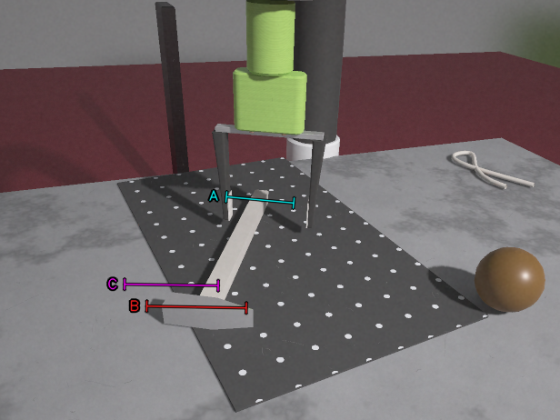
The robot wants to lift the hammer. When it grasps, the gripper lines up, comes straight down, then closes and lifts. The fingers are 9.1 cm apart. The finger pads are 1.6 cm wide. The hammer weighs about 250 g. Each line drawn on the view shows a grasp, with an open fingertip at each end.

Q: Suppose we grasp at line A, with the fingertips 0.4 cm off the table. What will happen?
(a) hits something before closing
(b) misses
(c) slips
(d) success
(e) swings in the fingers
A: e
